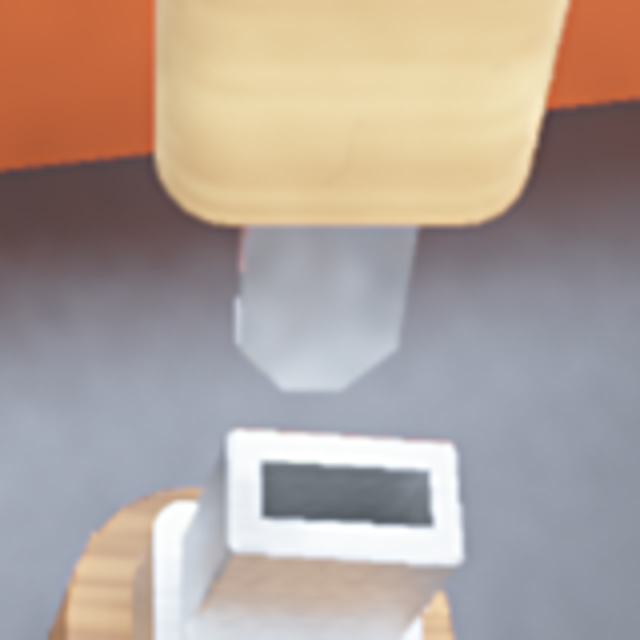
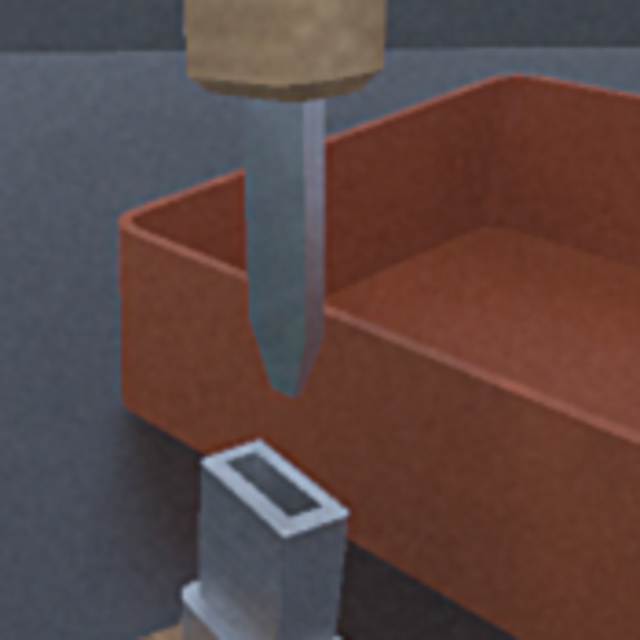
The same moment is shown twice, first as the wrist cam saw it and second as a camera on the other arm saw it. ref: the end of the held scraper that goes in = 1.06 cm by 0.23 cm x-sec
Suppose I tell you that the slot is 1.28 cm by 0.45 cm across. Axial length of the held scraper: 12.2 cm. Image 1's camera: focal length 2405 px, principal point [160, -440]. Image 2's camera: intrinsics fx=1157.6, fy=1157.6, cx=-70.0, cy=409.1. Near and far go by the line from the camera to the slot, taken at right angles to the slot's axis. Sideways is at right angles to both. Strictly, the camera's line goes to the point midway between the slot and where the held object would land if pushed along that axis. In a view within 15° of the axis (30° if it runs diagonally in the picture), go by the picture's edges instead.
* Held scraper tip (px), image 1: [311, 381]
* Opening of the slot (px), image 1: [346, 493]
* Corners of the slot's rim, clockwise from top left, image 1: [258, 457], [431, 467], [436, 530], [260, 520]
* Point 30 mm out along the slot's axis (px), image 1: [451, 323]
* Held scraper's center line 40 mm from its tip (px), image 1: [344, 89]
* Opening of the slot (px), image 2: [272, 483]
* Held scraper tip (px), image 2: [286, 391]
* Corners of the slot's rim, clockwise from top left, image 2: [224, 461], [256, 451], [323, 506], [289, 518]
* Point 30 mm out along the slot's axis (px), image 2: [287, 243]
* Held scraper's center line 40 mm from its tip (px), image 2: [280, 31]
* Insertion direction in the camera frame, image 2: [0.10, 0.85, 0.52]
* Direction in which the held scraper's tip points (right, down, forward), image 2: [0.13, 0.92, 0.37]
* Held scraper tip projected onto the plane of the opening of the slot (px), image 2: [281, 454]
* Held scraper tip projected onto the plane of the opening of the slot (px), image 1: [286, 429]

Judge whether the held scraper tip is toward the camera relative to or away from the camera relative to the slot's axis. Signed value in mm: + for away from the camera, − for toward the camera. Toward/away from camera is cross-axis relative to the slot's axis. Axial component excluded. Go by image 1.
2

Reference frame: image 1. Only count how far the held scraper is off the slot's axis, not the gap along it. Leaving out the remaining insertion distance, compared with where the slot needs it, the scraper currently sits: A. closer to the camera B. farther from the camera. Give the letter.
B

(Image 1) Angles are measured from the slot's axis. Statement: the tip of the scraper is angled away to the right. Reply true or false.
true
